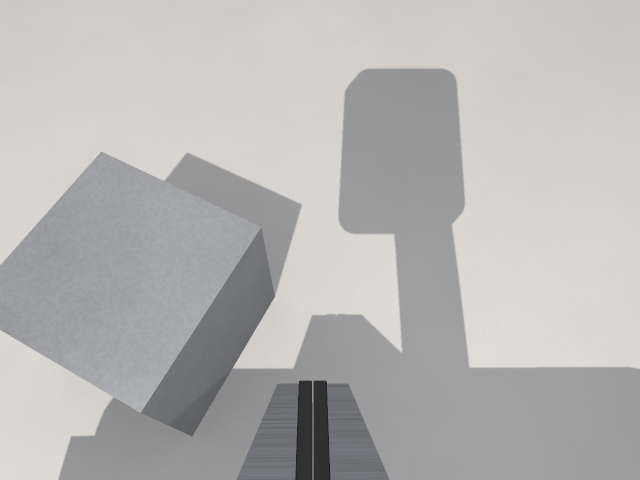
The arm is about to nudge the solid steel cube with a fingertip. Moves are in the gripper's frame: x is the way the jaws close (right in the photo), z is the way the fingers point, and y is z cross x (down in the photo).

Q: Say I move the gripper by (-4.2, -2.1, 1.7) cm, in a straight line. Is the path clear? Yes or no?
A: No

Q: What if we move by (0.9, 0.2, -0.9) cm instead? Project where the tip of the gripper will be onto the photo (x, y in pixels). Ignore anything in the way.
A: (365, 453)
